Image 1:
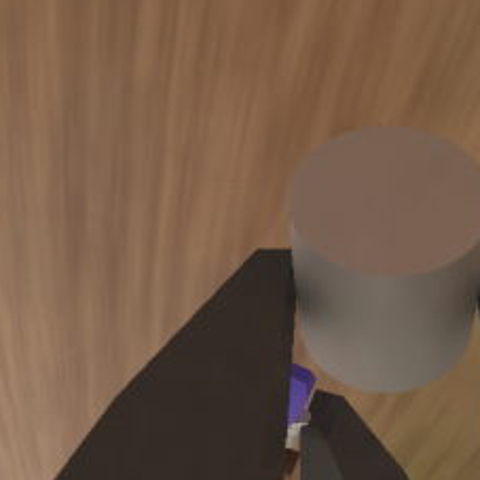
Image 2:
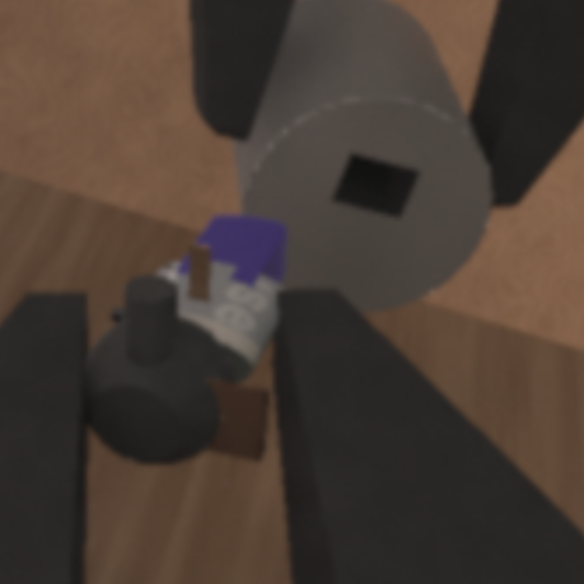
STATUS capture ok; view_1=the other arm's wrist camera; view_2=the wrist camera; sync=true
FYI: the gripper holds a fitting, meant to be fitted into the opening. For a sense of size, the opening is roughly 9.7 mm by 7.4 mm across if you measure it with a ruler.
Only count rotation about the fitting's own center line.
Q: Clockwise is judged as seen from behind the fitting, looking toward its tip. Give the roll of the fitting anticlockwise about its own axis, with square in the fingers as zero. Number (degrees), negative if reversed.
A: -1
